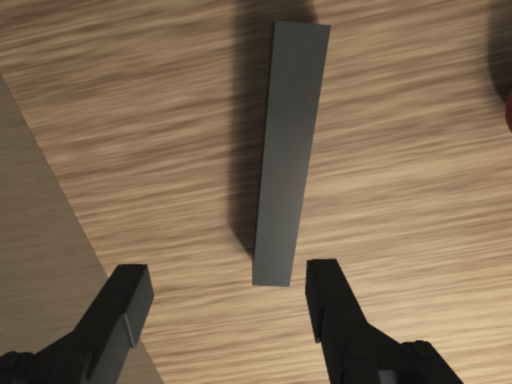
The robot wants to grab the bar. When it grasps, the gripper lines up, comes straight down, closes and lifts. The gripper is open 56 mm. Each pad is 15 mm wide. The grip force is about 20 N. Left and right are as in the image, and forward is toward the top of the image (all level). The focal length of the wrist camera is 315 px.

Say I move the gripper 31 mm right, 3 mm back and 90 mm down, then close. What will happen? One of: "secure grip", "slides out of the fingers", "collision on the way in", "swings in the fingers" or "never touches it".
never touches it
